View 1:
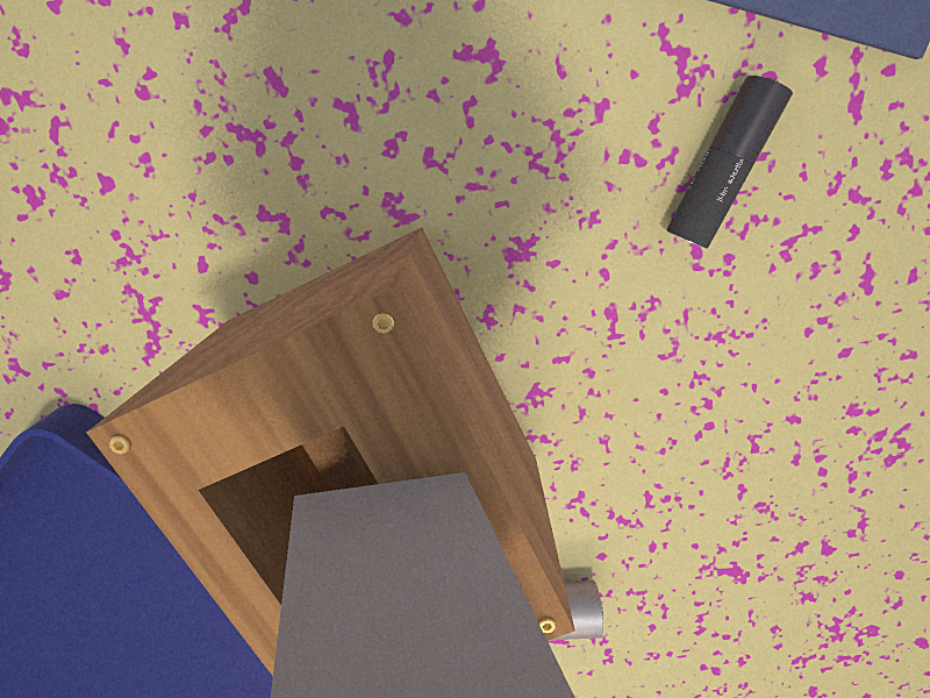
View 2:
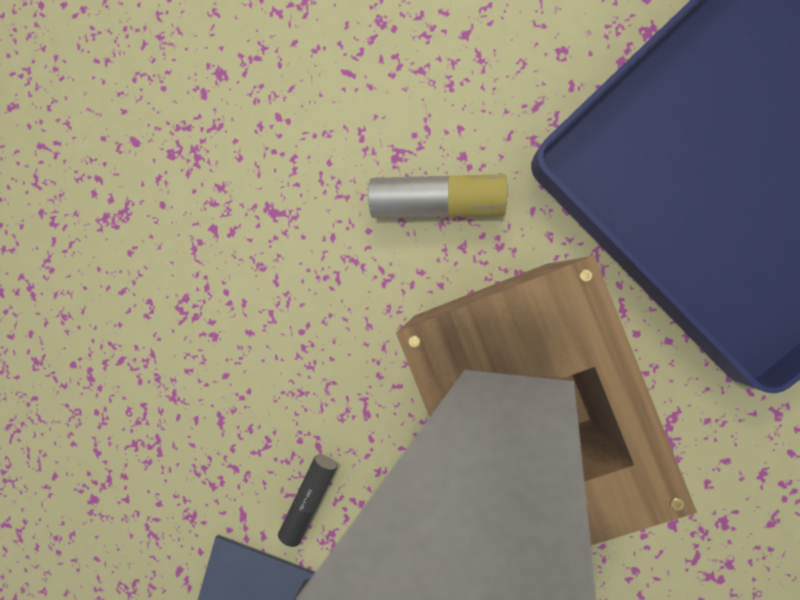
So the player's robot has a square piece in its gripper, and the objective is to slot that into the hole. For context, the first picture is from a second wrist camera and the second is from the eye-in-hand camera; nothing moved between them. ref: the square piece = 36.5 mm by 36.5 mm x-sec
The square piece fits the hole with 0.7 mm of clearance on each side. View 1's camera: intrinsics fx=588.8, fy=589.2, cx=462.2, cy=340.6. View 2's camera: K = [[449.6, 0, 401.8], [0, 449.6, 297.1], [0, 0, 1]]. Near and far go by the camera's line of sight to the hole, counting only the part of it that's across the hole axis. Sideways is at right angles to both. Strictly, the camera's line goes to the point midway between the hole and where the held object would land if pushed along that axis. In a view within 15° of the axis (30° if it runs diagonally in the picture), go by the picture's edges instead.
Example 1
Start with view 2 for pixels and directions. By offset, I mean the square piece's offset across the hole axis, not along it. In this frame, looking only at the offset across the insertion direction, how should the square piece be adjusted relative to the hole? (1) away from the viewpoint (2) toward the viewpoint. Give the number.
1
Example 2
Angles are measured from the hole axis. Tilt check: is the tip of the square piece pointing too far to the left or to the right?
right
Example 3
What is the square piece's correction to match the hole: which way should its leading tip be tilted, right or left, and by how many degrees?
Left, 13 degrees
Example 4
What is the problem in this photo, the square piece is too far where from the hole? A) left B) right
A
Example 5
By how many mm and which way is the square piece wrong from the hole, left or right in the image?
13.3 mm left
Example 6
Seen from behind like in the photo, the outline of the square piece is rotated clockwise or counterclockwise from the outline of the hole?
clockwise
